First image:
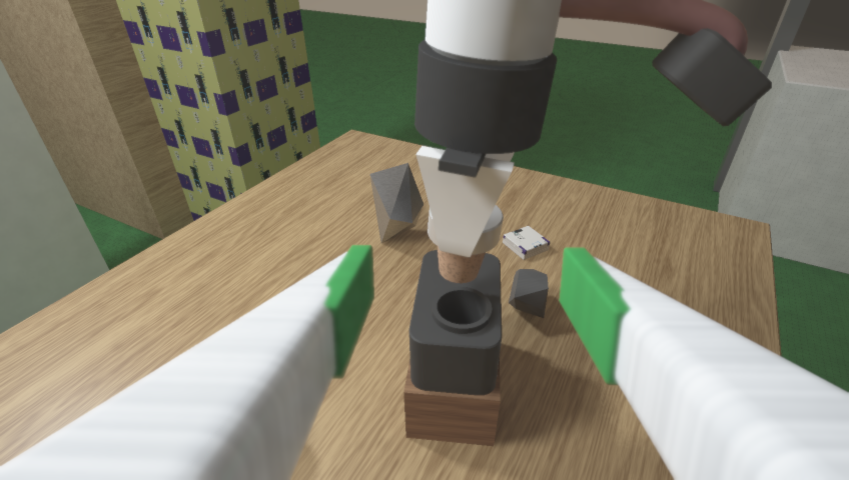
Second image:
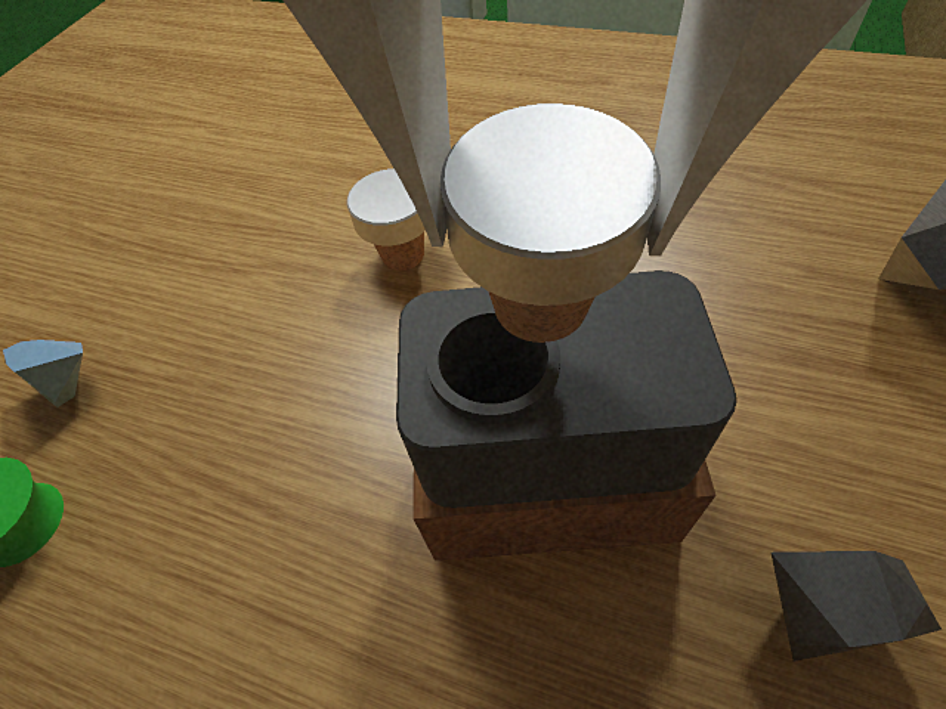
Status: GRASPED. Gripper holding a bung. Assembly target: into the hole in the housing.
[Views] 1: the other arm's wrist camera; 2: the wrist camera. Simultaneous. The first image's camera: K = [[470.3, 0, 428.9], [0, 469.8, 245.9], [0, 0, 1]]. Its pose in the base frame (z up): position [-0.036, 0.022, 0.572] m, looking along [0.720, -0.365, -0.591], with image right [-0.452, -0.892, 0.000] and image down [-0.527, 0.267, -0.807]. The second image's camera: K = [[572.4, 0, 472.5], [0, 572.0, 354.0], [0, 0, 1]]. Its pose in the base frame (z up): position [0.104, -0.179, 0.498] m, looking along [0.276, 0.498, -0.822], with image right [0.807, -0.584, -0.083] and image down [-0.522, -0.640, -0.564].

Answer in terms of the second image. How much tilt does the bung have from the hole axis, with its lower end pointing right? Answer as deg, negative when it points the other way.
-1
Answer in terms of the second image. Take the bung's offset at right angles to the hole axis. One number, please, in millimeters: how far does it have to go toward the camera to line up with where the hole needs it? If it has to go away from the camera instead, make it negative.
+4 mm
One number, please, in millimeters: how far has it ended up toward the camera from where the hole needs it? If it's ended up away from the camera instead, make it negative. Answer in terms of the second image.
-4 mm
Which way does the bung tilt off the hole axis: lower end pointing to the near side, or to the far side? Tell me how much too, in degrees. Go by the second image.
far side, 4°
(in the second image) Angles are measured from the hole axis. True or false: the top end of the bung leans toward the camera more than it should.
True
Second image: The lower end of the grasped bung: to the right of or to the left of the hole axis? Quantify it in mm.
right, 14 mm
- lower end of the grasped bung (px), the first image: (458, 270)
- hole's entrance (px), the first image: (461, 306)
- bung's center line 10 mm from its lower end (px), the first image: (460, 258)
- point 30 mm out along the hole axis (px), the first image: (463, 271)
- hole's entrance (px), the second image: (492, 355)
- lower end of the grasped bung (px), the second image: (540, 302)
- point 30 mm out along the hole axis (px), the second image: (486, 289)
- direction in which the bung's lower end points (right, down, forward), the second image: [0.06, 0.51, 0.86]
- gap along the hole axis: 18 mm
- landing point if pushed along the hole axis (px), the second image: (539, 342)
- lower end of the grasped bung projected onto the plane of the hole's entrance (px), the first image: (457, 291)
